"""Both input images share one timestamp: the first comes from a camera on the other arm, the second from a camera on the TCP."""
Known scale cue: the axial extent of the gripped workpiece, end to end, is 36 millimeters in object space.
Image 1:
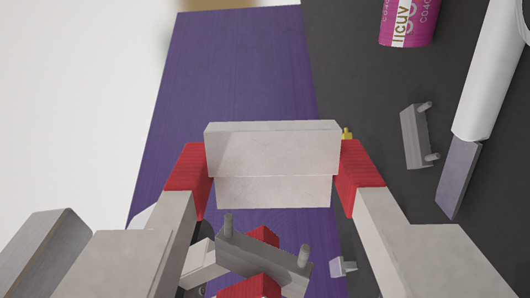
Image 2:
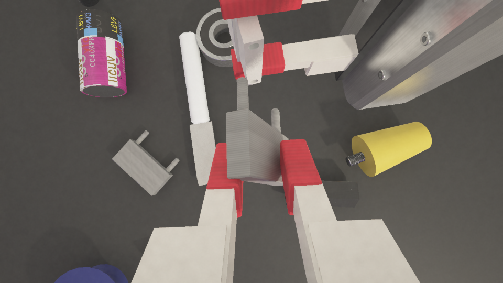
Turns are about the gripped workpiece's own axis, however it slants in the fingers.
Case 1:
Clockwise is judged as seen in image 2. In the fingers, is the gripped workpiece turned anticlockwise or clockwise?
anticlockwise
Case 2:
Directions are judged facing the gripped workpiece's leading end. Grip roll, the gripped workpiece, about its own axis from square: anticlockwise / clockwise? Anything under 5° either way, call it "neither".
clockwise
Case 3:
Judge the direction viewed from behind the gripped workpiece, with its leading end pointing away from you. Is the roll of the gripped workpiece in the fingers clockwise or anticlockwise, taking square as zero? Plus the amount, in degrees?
23° anticlockwise
